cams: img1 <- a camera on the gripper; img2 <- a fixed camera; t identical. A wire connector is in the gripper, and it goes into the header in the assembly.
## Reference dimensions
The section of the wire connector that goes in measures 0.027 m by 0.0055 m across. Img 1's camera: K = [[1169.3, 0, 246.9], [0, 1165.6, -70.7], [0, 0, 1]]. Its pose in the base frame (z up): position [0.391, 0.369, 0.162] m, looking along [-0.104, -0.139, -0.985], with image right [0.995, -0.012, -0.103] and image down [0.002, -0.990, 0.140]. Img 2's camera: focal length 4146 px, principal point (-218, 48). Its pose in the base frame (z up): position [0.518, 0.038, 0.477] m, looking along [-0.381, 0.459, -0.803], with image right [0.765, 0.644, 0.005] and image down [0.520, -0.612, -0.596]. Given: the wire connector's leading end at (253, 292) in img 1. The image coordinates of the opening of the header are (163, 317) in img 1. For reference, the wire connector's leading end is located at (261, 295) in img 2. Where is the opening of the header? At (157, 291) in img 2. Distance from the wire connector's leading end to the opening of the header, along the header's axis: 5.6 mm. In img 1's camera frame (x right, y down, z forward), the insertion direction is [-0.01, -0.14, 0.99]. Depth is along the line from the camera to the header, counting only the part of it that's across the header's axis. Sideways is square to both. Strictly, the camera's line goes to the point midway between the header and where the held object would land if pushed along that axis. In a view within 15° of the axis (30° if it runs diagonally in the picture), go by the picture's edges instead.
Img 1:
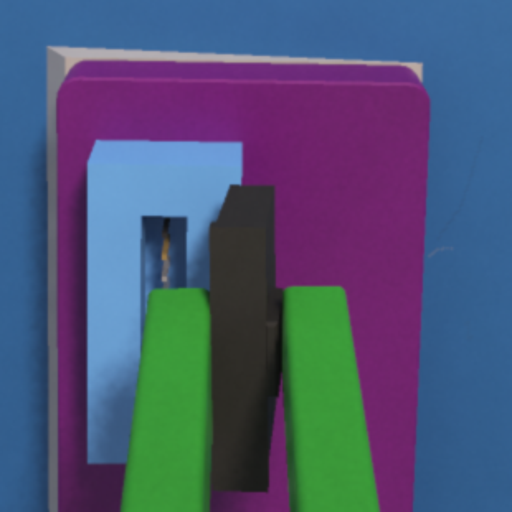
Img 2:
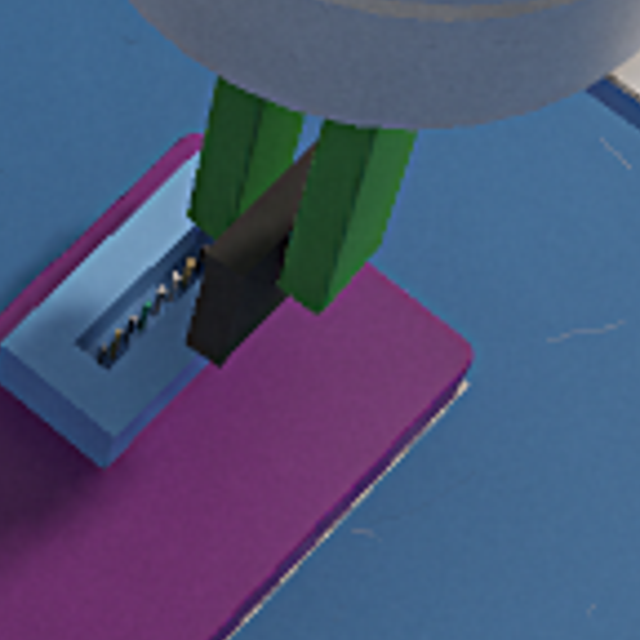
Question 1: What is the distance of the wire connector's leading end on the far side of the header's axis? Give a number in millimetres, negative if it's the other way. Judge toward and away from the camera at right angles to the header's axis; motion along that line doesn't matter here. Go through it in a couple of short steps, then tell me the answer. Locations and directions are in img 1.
Img 1: leading end at (253, 292), header at (163, 317)
Img 2: leading end at (261, 295), header at (157, 291)
Let g be the gap along the axis, d the offset away from img 1's camera, and s the offset to the right in img 1
s ≈ 11.2 mm
In img 1 it looks -4.2 mm out along the axis: 0.45 g + 0.89 d - 0.07 s = -4.2
In img 2 it looks 3.9 mm out along the axis: 0.51 g - 0.78 d - 0.37 s = 3.9
Solving: g = 5.6 mm, d = -6.7 mm
Final answer: -6.7
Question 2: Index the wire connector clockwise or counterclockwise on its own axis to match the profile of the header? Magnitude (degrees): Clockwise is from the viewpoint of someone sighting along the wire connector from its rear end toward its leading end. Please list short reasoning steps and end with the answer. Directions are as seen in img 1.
Across its leading end, its midline runs from (231, 292) to (275, 293)
Matched to the header, that would run from (231, 291) to (275, 293)
So it's rolled about 2° counterclockwise
Final answer: 2° clockwise
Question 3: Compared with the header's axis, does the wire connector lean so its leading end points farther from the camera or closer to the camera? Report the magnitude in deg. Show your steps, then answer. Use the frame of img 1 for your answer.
If it were straight, the wire connector would be seen about 26° from end-on
It's seen about 20° from end-on
Its rear end leans 26 - 20 = 6° closer to the camera, so its leading end points farther from the camera
Final answer: 6° farther
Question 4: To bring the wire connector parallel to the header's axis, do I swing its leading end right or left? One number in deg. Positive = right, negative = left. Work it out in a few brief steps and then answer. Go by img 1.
Leading end at (253, 292)
20 mm back along its center line: (239, 358)
If it were straight, that would be at (255, 377)
The difference has a component of 17.9 px left
At about 9.42 px/mm, that's 17.9 / 9.42 = 1.9 mm
Its rear end leans asin(1.9 / 20) = 5° that way, so its leading end points right
Final answer: -5
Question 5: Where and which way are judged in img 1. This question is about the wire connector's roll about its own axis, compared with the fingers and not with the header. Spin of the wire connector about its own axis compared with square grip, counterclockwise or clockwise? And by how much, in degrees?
0°
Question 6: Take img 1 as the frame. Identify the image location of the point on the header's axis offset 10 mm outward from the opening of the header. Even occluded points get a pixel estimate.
(157, 356)
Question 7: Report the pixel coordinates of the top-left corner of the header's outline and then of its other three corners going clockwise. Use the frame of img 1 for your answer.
(140, 215), (187, 216), (184, 416), (139, 415)
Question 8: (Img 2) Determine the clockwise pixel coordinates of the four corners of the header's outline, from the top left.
(73, 342), (205, 213), (239, 240), (107, 371)
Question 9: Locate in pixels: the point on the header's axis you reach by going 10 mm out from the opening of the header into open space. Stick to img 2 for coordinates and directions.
(169, 253)
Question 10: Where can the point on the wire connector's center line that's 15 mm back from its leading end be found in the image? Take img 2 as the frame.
(282, 224)
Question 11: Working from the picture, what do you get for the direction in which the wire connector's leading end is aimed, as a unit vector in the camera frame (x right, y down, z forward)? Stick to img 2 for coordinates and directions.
[-0.09, 0.64, 0.76]
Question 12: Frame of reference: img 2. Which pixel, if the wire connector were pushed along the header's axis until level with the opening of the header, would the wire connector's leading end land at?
(253, 316)
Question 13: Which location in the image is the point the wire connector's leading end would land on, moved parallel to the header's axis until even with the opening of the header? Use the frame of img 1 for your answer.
(253, 273)
